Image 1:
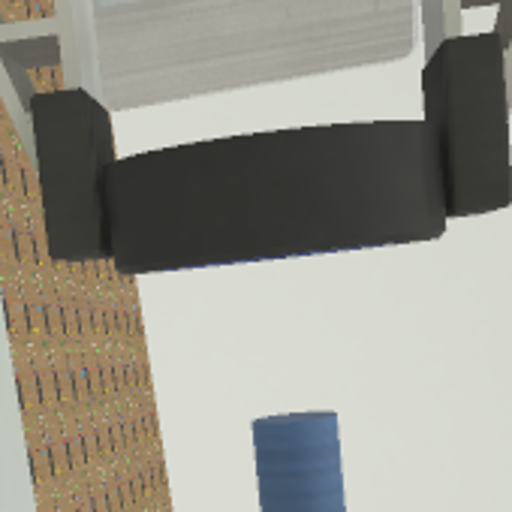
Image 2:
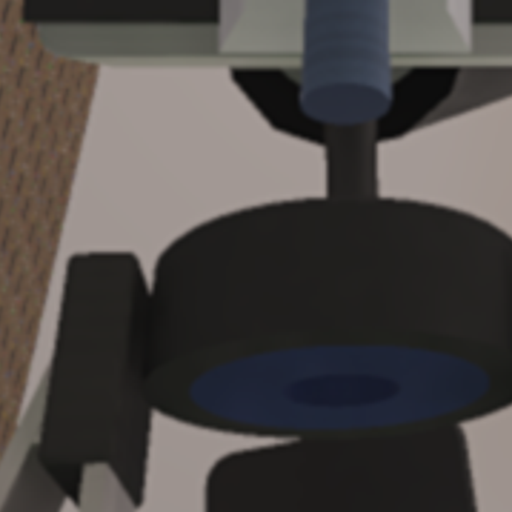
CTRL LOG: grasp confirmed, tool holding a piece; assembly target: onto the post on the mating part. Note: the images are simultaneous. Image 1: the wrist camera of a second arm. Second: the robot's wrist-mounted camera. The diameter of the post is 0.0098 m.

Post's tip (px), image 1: [294, 417]
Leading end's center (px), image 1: [278, 257]
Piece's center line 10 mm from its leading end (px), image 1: [270, 167]
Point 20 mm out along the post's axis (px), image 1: [277, 241]
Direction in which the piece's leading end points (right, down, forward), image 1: [0.11, 0.98, 0.14]
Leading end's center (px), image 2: [343, 266]
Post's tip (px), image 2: [345, 104]
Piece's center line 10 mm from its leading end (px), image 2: [342, 369]
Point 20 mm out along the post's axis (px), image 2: [343, 284]
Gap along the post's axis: 18.2 mm
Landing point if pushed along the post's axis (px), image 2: [345, 104]
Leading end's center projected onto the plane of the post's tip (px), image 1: [294, 417]
